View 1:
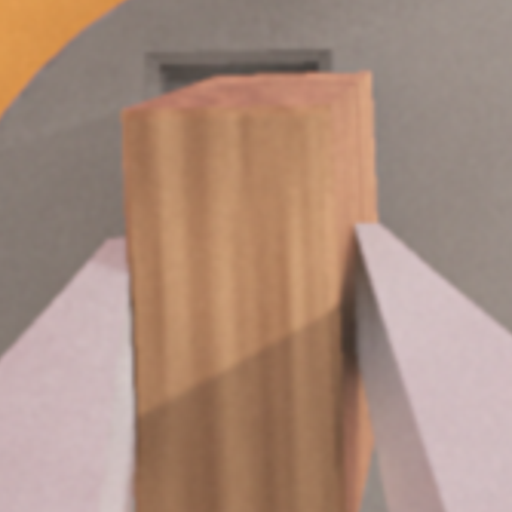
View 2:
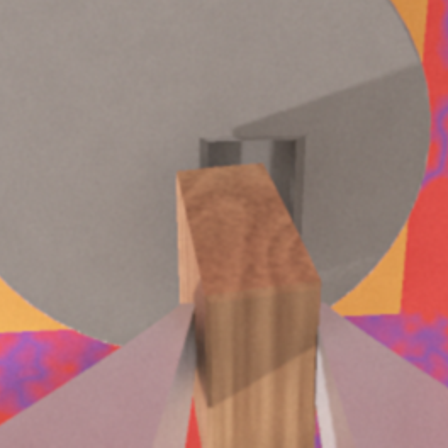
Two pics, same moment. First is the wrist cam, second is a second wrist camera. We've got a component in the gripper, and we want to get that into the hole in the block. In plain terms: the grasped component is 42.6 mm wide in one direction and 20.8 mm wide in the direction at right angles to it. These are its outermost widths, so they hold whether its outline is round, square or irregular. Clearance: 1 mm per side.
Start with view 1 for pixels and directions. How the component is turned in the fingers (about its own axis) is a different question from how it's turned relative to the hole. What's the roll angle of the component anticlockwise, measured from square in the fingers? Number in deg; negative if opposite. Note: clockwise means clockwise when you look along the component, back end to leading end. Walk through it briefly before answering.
Across its leading end, its midline runs from (230, 234) to (370, 233)
Square in the fingers, that would run from (230, 235) to (370, 232)
So it's rolled about 0°
=> 0
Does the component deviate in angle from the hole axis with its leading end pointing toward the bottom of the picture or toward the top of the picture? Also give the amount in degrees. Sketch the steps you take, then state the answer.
Leading end at (300, 233)
30 mm back along its center line: (262, 287)
If it were straight, that would be at (294, 294)
The difference has a component of 6.1 px toward the top of the picture
At about 9.14 px/mm, that's 6.1 / 9.14 = 0.7 mm
Its back end leans asin(0.7 / 30) = 1° that way, so its leading end points toward the bottom of the picture
=> down, 1 degree
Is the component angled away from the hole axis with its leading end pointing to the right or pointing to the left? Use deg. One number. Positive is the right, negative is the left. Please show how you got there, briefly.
Leading end at (300, 233)
30 mm back along its center line: (262, 287)
If it were straight, that would be at (294, 294)
The difference has a component of 31.9 px to the left
At about 9.11 px/mm, that's 31.9 / 9.11 = 3.5 mm
Its back end leans asin(3.5 / 30) = 7° that way, so its leading end points to the right
=> 7
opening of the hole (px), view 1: (241, 222)
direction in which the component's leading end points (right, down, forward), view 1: [0.14, 0.03, 0.99]
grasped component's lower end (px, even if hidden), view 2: (220, 243)
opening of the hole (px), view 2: (251, 222)
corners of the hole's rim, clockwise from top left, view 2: (207, 144), (297, 142), (291, 295), (207, 298)
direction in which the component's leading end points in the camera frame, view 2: [-0.21, -0.29, 0.93]
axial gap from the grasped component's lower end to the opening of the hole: 8.8 mm
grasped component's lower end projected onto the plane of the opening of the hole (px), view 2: (218, 224)
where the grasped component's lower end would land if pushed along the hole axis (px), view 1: (301, 220)
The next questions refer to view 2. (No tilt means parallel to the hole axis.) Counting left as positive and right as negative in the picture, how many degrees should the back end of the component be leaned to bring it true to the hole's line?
6°
